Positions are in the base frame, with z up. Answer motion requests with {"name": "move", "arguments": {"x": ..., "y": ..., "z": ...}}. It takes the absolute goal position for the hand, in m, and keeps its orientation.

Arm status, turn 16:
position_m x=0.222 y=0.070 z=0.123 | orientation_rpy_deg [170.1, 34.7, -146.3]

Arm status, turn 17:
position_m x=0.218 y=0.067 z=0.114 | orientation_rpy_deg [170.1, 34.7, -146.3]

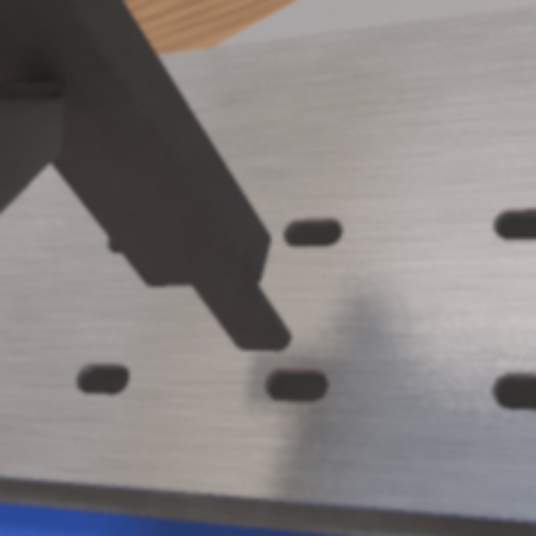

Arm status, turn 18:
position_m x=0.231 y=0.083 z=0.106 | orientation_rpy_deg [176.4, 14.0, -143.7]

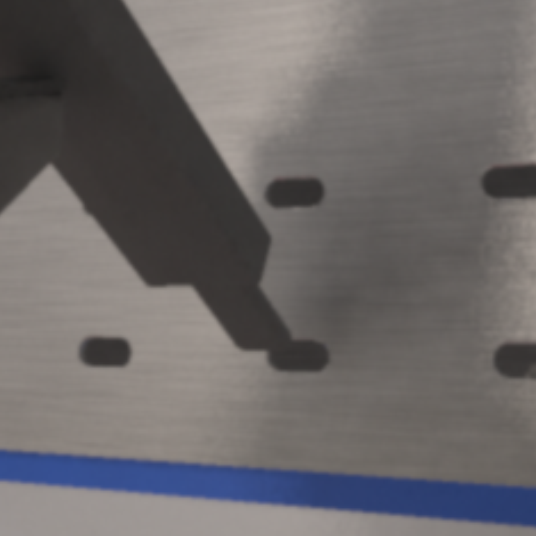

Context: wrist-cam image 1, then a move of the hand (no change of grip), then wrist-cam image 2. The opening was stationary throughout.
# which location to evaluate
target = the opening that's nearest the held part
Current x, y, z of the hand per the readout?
x=0.231 y=0.083 z=0.106

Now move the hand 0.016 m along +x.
{"name": "move", "arguments": {"x": 0.247, "y": 0.083, "z": 0.106}}

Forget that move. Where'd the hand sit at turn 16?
x=0.222 y=0.070 z=0.123
